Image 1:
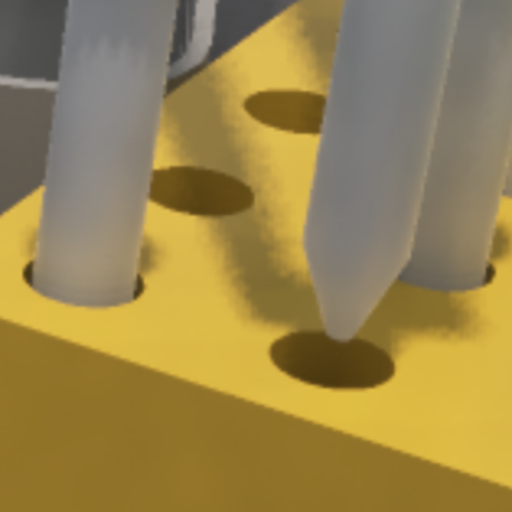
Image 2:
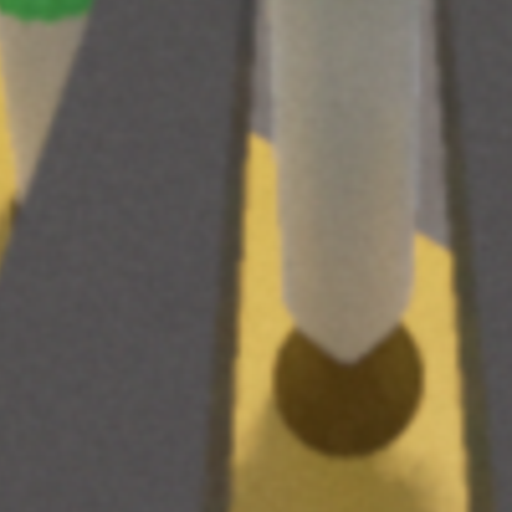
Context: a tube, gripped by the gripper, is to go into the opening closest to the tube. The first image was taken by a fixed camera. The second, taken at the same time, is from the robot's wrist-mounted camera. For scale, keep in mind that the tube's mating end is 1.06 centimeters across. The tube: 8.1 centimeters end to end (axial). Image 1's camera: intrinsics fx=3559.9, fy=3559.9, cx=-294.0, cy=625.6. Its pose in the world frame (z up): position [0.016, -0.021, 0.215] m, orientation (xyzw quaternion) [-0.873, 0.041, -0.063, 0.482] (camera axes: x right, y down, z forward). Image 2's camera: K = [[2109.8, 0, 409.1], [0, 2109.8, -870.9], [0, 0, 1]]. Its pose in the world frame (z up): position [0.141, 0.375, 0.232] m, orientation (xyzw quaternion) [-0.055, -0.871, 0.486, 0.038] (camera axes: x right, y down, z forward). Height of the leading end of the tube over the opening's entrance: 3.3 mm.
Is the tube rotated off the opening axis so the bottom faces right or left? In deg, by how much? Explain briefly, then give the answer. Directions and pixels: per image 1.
Bottom at (339, 334)
30 mm back along its center line: (392, 52)
If it were straight, that would be at (392, 52)
The difference has a component of 0.4 px right
At about 10.71 px/mm, that's 0.4 / 10.71 = 0.0 mm
Its tail end leans asin(0.0 / 30) = 0° that way
Final answer: 0°
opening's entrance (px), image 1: (332, 360)
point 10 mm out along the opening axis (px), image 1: (348, 270)
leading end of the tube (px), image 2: (347, 345)
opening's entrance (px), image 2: (348, 377)
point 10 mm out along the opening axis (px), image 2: (348, 309)
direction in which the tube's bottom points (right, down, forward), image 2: [-0.01, 0.85, 0.52]
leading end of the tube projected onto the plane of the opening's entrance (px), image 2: (347, 367)
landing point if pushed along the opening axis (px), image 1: (334, 363)

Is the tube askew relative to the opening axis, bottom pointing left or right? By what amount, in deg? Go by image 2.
0°
